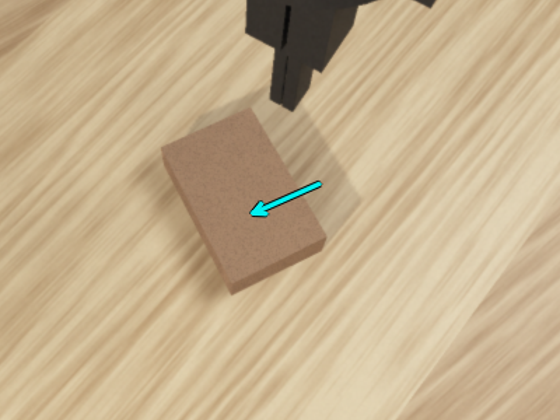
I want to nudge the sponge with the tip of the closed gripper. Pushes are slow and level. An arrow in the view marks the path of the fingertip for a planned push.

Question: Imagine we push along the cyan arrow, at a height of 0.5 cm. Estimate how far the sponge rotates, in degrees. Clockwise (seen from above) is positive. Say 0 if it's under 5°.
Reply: 17
